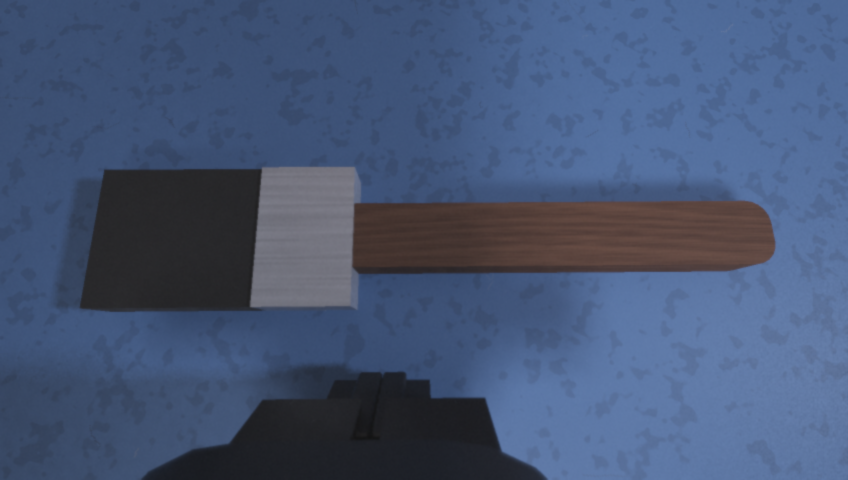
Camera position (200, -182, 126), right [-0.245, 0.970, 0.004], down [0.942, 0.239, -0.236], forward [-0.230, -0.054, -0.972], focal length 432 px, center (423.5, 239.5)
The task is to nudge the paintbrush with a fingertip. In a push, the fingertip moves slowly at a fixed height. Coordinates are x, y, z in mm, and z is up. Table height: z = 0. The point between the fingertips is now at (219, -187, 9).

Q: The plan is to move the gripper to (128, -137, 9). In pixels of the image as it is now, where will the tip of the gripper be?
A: (628, 143)

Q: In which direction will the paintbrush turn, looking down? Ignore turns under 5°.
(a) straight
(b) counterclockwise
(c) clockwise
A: b

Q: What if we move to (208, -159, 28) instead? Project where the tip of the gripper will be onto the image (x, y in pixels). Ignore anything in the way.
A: (518, 412)
